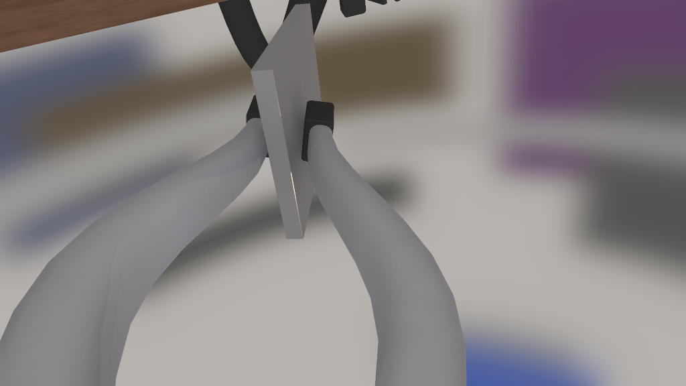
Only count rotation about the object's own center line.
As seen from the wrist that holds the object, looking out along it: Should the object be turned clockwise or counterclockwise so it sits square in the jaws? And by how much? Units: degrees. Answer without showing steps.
clockwise, 11.9°
